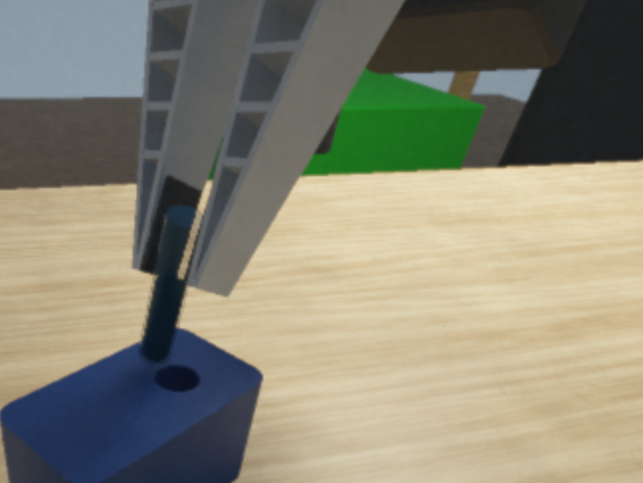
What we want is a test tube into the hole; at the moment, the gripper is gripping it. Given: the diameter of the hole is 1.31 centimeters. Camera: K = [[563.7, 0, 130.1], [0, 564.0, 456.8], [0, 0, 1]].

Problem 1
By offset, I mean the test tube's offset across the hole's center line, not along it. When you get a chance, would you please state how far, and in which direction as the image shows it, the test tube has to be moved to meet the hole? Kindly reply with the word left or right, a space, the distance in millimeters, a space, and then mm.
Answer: right 7.4 mm

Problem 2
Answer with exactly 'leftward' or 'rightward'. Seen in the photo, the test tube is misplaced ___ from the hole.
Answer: leftward

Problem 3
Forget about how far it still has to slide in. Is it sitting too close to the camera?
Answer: No

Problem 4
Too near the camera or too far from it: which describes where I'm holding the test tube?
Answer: Too far from it.

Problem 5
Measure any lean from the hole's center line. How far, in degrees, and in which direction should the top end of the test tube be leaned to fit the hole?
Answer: 6.8° to the left

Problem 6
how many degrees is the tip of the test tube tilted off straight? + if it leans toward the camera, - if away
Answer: -8.7°
